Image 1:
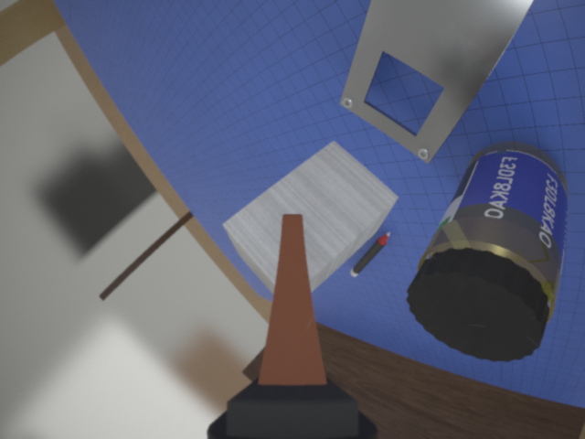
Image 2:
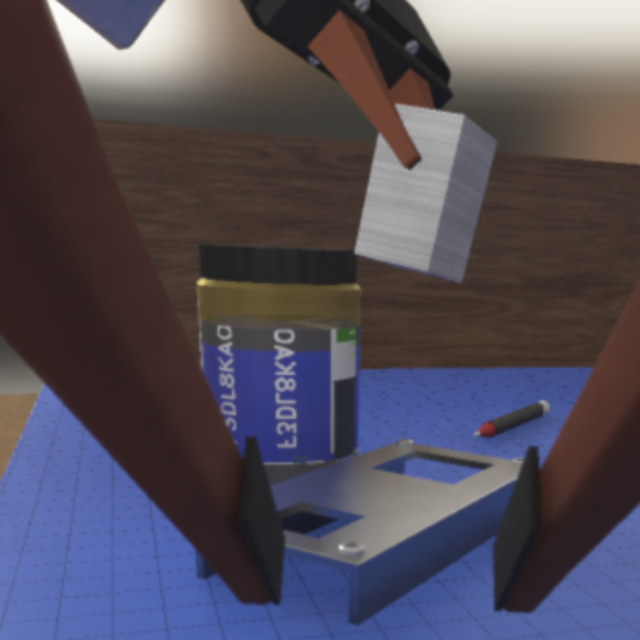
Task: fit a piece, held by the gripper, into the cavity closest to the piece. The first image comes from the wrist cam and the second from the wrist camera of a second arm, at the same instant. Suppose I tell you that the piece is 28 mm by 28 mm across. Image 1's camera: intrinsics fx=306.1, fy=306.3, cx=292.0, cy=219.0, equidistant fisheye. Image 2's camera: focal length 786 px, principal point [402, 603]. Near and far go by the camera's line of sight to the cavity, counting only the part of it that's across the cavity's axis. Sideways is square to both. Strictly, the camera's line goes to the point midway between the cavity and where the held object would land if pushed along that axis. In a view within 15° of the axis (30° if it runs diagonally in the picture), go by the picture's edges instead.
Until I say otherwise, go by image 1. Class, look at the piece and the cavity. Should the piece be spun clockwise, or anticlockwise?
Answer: clockwise

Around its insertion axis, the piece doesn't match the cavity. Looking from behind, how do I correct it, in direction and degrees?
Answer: Clockwise by 2°

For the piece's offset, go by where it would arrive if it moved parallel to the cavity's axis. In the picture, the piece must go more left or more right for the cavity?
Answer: More left

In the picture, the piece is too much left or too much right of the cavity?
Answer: Too much right

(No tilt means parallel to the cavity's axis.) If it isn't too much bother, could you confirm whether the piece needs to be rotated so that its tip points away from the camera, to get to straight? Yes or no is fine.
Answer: Yes

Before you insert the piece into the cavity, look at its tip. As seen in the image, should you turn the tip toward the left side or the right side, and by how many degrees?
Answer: The left side, 6 degrees

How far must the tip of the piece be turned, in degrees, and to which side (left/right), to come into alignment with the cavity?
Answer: 6 degrees, left

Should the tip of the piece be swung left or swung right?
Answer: It should be swung left.
